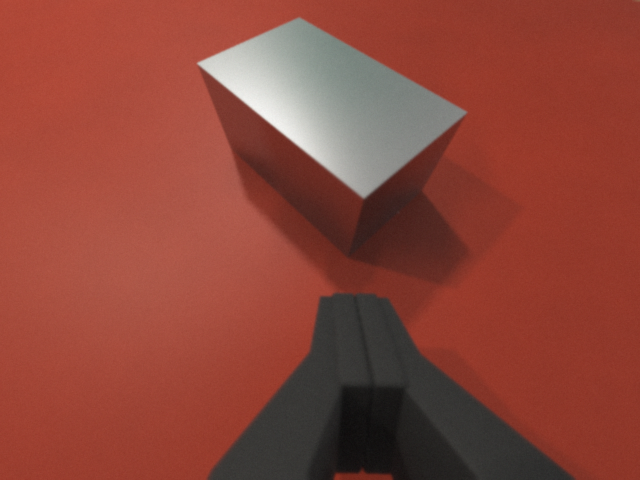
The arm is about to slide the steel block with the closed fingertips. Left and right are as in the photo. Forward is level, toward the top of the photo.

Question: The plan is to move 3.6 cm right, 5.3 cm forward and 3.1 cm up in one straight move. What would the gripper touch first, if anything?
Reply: Nothing
